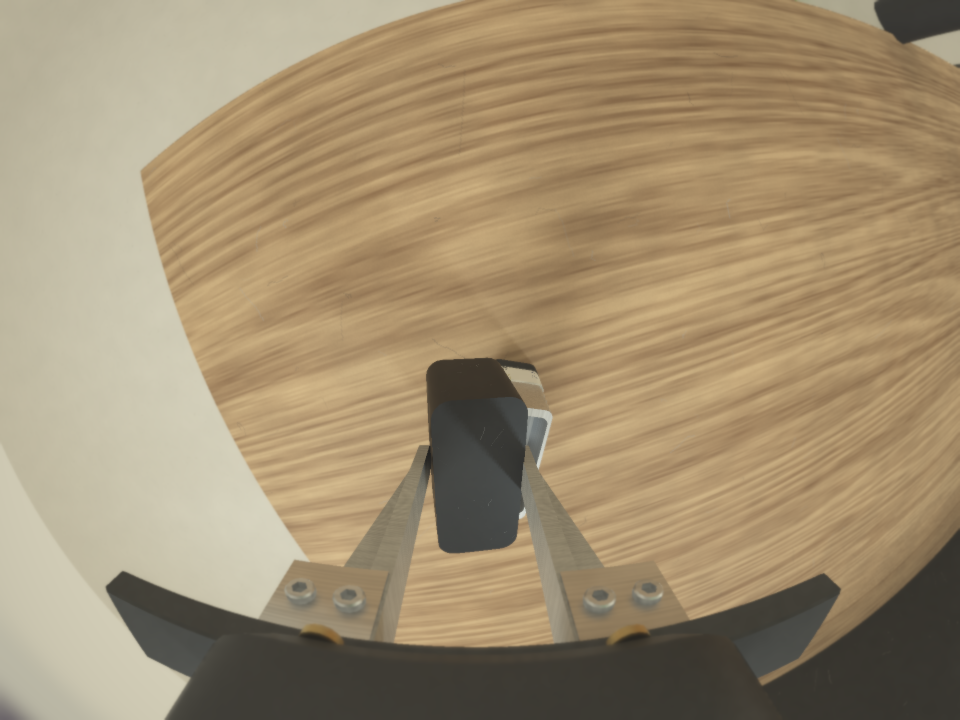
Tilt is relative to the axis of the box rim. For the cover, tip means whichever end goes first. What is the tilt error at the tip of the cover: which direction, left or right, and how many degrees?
Left, 10°
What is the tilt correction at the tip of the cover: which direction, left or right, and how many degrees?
Right, 10°
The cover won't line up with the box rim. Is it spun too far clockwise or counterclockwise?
It's spun 9° too far counterclockwise.
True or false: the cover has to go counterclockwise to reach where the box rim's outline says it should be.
False.
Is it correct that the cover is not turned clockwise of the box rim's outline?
Yes
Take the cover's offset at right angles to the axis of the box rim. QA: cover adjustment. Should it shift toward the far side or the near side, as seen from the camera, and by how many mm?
Far side, 16.8 mm
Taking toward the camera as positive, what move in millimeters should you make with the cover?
-16.8 mm
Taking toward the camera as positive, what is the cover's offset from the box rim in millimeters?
16.8 mm
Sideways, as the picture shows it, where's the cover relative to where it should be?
Too far left
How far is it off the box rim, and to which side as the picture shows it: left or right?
16.3 mm to the left
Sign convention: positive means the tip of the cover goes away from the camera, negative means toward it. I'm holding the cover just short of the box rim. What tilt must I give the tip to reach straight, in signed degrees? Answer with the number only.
2
